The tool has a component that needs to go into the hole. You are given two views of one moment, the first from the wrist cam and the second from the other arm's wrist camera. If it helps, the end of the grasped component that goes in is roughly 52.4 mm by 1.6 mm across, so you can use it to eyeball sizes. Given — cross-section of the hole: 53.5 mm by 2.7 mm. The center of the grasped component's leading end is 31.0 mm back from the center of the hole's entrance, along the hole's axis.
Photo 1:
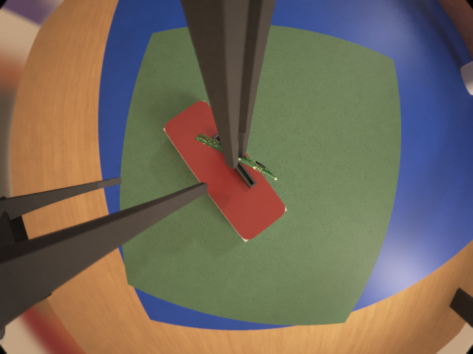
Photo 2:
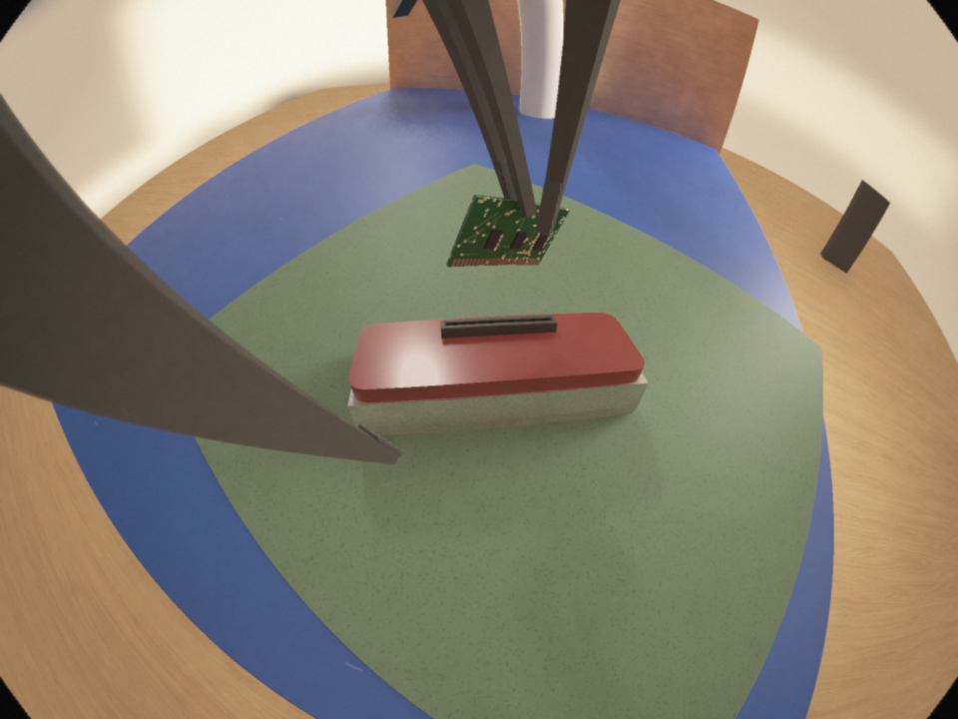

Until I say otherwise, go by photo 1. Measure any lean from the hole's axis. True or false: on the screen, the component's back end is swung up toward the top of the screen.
False
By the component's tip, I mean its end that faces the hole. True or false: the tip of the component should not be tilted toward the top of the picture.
True
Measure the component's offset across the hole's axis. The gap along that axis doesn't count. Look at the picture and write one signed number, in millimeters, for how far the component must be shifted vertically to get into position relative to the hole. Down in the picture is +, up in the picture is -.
+1.4 mm
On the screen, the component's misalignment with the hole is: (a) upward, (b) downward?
(a) upward
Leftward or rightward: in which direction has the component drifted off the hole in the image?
Leftward
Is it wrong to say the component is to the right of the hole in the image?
Yes
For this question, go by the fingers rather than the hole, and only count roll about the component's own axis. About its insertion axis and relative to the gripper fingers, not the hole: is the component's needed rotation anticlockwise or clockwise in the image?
clockwise
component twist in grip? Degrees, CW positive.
-13°
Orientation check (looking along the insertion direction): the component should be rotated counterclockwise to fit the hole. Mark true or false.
False
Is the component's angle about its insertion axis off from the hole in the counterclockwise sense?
Yes.
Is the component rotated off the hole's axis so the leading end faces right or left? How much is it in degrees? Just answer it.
4° left
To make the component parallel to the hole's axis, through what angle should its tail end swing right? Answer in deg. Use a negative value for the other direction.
-4
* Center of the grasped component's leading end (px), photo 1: [233, 150]
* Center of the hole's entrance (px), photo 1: [234, 159]
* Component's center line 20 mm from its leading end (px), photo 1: [236, 155]
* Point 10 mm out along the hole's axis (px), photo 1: [234, 157]
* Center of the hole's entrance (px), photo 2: [499, 320]
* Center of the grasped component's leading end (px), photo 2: [496, 264]
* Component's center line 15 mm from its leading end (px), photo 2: [510, 237]
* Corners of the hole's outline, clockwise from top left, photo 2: [445, 322], [550, 317], [551, 320], [445, 325]
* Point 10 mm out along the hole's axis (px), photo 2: [500, 303]
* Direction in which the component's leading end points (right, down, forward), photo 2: [-0.36, 0.63, 0.69]
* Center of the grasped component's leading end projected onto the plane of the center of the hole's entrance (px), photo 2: [494, 322]
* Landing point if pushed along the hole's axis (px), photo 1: [231, 158]
